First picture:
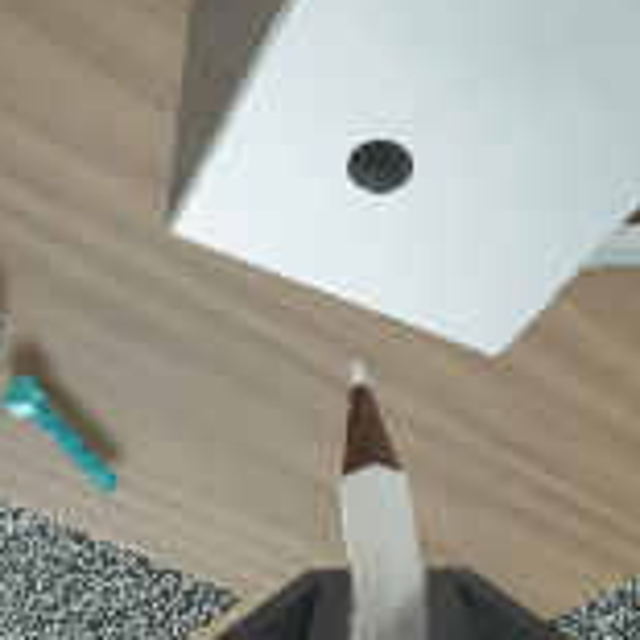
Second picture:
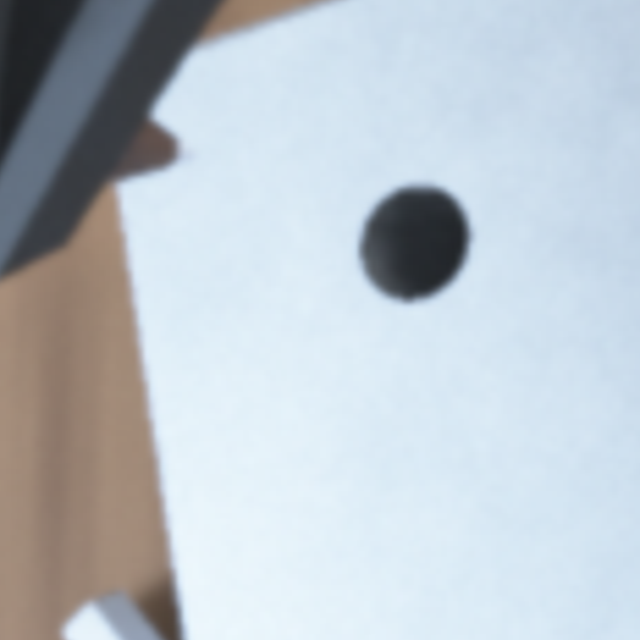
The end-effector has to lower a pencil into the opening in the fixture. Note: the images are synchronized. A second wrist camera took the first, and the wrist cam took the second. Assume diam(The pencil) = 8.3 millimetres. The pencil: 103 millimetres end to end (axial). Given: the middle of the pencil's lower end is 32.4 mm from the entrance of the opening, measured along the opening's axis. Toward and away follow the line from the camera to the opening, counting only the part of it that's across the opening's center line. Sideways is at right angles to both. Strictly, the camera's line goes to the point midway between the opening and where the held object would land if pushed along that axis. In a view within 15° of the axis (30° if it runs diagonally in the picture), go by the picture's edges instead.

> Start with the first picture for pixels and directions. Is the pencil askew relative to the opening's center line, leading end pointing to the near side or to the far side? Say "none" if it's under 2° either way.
none
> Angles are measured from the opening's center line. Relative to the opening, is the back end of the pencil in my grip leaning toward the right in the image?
Yes
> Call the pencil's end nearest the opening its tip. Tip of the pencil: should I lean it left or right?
Right.
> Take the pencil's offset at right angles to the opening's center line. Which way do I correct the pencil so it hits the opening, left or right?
right
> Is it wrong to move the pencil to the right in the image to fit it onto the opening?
No
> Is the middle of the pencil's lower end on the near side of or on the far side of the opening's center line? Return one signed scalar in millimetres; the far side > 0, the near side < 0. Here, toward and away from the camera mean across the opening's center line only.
0.4
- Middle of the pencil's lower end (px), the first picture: (356, 360)
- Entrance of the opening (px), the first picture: (380, 167)
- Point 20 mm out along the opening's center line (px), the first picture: (381, 280)
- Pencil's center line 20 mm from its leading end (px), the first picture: (375, 500)
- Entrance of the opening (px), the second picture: (414, 243)
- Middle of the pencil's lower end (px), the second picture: (191, 155)
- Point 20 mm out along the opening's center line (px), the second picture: (302, 209)
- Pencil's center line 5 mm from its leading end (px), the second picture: (159, 149)
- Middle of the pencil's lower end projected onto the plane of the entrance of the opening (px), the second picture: (387, 217)
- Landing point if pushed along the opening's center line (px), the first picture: (357, 169)
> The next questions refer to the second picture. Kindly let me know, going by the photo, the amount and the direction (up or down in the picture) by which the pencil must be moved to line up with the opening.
Down, 1.2 mm
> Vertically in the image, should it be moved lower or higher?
Lower
